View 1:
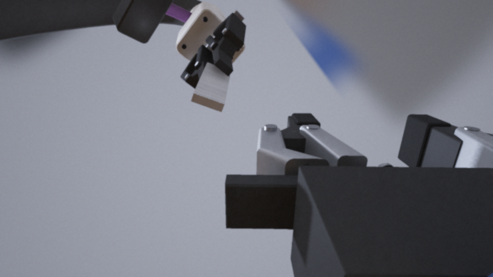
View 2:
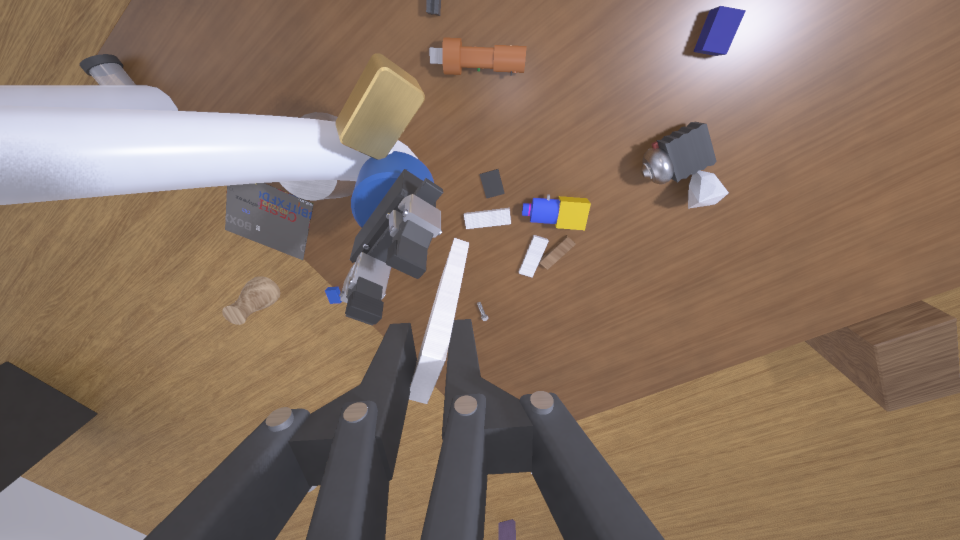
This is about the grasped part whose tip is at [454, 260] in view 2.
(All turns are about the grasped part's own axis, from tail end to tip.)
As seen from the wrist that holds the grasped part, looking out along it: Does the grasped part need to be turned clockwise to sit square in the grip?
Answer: no

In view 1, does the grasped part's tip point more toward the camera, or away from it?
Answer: toward

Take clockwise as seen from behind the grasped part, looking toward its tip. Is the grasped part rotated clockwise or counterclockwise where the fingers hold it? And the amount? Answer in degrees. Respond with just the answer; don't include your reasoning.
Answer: clockwise, 21°

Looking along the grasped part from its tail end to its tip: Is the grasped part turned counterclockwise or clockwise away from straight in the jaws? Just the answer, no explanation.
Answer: clockwise

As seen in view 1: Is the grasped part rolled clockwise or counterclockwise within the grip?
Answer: counterclockwise
